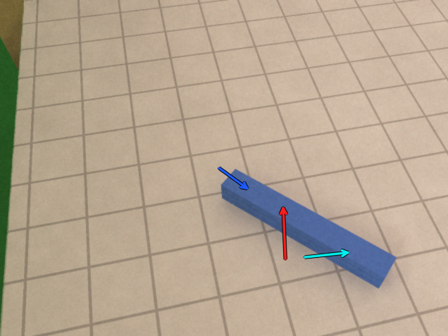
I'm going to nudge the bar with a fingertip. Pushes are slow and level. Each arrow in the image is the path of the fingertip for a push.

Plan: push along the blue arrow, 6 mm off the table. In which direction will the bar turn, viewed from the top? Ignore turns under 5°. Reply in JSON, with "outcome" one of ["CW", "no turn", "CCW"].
{"outcome": "no turn"}

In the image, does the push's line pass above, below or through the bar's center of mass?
Through it

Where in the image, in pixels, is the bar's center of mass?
[303, 225]

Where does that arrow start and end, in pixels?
From [219, 168] to [246, 188]
